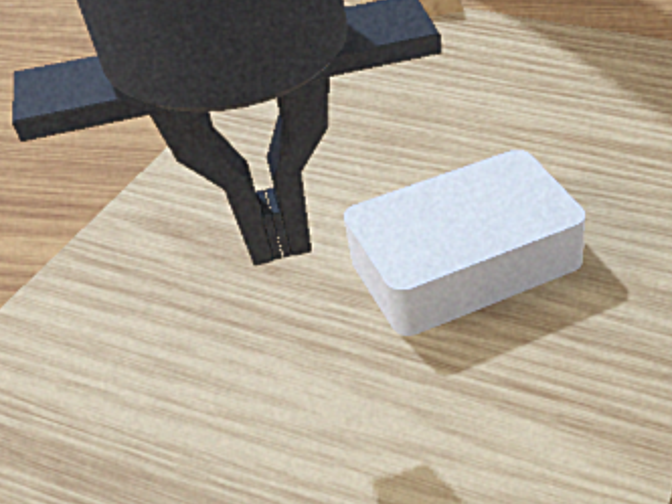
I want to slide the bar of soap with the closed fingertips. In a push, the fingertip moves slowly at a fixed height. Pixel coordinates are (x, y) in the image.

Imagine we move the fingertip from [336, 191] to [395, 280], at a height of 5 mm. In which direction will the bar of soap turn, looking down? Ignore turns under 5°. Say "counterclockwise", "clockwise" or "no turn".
counterclockwise

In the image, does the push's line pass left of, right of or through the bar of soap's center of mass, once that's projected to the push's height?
Left of it

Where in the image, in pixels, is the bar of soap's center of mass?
[465, 238]

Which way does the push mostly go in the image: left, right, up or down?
down
